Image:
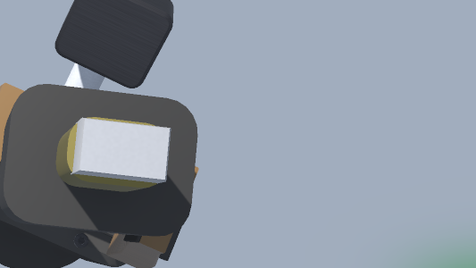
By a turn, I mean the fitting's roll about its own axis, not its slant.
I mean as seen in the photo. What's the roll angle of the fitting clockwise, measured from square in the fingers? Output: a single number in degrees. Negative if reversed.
-17
